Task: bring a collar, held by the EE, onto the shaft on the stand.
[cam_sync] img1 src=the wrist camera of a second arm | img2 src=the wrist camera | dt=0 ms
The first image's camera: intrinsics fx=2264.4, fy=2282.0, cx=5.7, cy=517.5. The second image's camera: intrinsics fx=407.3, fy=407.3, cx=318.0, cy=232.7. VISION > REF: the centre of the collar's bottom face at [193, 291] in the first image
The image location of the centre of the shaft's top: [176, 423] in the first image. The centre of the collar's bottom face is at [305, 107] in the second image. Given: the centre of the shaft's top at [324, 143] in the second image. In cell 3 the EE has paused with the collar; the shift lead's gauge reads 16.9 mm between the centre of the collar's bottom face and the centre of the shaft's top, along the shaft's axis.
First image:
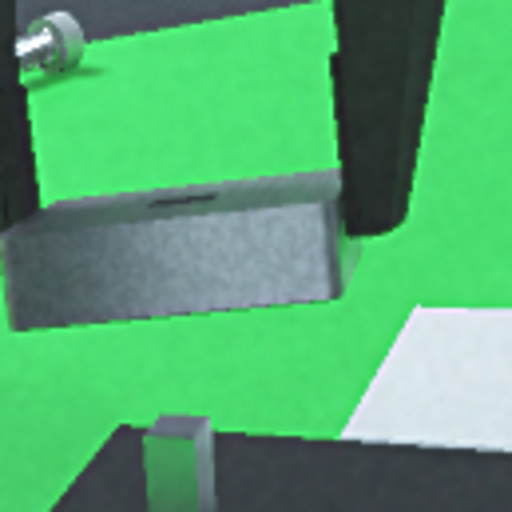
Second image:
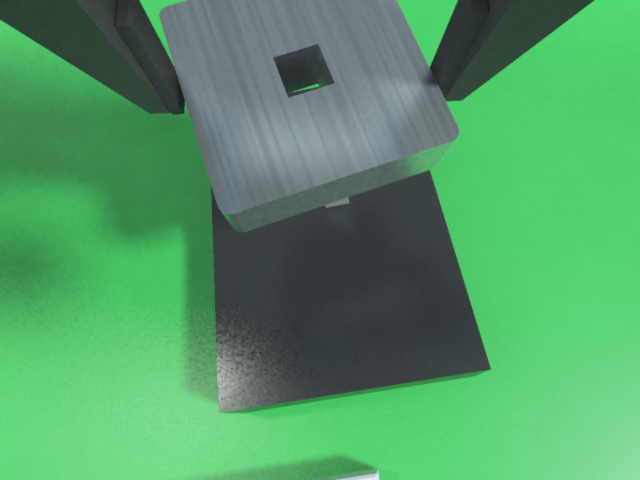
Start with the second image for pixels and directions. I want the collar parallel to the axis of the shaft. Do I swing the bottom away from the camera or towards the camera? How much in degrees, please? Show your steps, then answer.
Bottom at [305, 107]
10 mm back along its center line: [303, 75]
If it were straight, that would be at [295, 67]
The difference has a component of 8.3 px towards the camera
At about 4.3 px/mm, that's 8.3 / 4.3 = 1.9 mm
Its back end leans asin(1.9 / 10) = 11° that way, so its bottom points away from the camera
=> towards, 11°

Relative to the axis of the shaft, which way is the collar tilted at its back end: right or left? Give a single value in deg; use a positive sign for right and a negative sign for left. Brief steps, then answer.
Bottom at [305, 107]
10 mm back along its center line: [303, 75]
If it were straight, that would be at [295, 67]
The difference has a component of 6.4 px right
At about 5.83 px/mm, that's 6.4 / 5.83 = 1.1 mm
Its back end leans asin(1.1 / 10) = 6° that way, so its bottom points left
=> 6

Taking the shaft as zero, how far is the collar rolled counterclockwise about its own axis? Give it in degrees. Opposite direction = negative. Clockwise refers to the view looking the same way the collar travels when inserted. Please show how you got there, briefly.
Across its bottom, its midline runs from [205, 138] to [401, 77]
Matched to the shaft, that would run from [201, 121] to [406, 93]
So it's rolled about 11° counterclockwise
=> 11

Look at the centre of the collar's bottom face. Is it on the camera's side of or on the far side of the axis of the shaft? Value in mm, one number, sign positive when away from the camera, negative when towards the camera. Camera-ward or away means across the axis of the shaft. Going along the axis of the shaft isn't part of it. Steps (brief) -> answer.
The second image: bottom at [305, 107], shaft at [324, 143]
The first image: bottom at [193, 291], shaft at [176, 423]
Let g be the gap along the axis, d the offset away from the second image's camera, and s the offset to the right in the second image
s ≈ -2.4 mm
In the second image it looks 7.6 mm out along the axis: 0.6 g + 0.8 d + 0.02 s = 7.6
In the first image it looks 16.4 mm out along the axis: 0.92 g - 0.38 d + 0.12 s = 16.4
Solving: g = 16.9 mm, d = -3.1 mm
=> -3.1

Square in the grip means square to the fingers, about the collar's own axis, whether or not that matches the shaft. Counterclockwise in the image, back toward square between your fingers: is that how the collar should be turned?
No

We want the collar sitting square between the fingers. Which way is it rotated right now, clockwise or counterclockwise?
Right now it's rotated counterclockwise, by 17°.
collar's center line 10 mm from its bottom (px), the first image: [184, 211]
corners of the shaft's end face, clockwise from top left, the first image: [161, 413], [206, 415], [192, 434], [147, 431]
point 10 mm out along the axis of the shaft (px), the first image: [172, 351]
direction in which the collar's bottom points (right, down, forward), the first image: [0.13, 0.97, 0.22]
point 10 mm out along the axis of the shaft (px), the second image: [319, 115]
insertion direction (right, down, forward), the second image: [0.14, 0.40, 0.90]
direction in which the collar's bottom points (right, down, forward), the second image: [-0.01, 0.25, 0.97]
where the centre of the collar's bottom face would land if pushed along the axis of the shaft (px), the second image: [317, 156]
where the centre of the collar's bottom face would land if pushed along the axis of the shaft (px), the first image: [201, 414]
